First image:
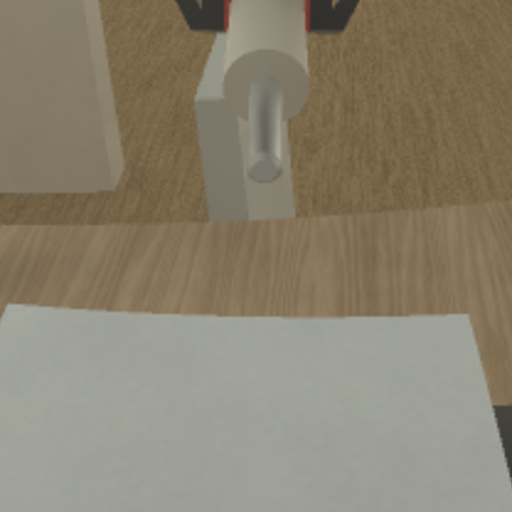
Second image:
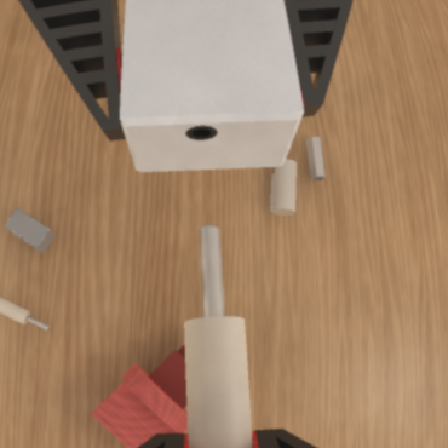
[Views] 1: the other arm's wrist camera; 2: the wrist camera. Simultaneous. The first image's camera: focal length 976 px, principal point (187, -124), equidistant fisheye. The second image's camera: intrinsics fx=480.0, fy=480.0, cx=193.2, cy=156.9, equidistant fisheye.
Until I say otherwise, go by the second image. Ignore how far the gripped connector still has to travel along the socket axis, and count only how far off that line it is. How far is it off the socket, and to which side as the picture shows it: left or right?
1 mm to the right
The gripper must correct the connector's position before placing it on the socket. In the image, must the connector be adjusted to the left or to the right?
To the left
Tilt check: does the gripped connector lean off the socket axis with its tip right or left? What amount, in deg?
0 deg
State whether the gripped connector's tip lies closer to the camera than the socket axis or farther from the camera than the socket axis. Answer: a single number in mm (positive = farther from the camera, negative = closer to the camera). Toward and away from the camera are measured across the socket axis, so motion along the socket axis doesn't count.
-6
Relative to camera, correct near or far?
Far
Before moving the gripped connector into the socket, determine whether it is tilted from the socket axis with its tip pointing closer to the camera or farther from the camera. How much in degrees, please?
Farther, 5 deg
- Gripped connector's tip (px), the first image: (264, 171)
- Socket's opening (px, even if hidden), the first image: (263, 359)
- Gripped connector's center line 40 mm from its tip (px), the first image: (267, 11)
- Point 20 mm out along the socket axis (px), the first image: (267, 238)
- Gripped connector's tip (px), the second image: (209, 227)
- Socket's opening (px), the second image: (201, 133)
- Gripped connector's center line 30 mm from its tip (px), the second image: (217, 388)
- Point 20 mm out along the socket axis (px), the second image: (205, 220)
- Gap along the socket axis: 23 mm
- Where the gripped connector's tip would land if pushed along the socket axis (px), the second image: (203, 118)
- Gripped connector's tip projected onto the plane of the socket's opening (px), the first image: (259, 302)
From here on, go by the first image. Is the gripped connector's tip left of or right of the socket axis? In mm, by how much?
Left, 1 mm
